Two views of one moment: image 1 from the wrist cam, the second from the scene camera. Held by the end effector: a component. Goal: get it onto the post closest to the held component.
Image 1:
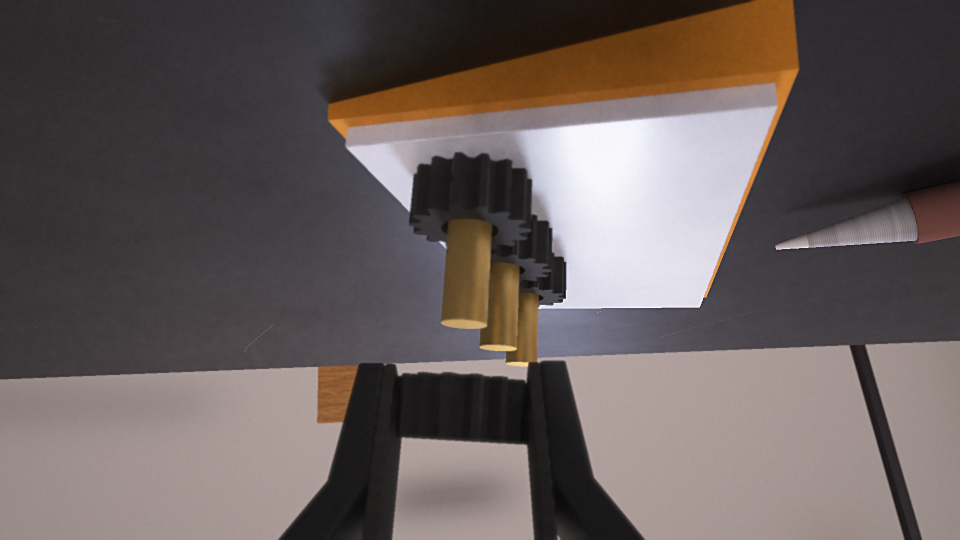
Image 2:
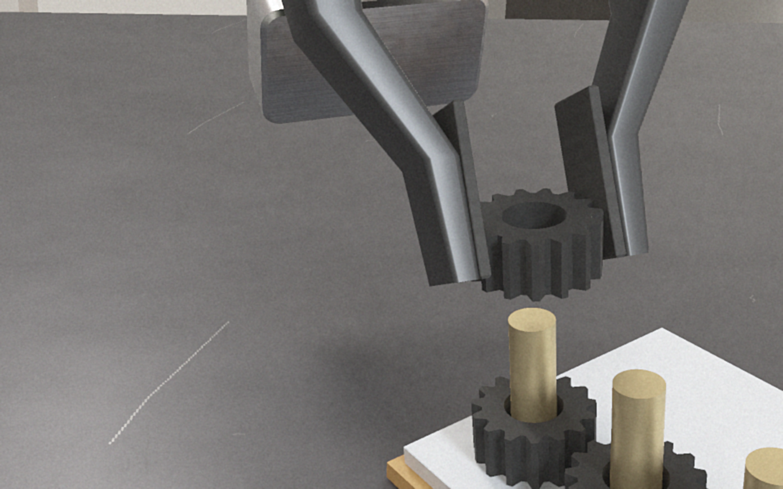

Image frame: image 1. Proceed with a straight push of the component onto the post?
Yes. It's lined up and straight, so guide it straight on.
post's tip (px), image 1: (463, 324)
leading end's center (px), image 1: (464, 380)
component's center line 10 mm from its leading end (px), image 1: (461, 432)
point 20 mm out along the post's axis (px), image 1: (457, 426)
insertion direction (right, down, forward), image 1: [0.05, -0.96, 0.29]
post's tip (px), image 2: (531, 319)
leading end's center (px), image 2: (535, 268)
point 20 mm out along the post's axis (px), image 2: (530, 228)
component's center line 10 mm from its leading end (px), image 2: (534, 222)
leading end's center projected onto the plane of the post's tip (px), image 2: (535, 318)
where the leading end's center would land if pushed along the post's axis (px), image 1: (468, 324)
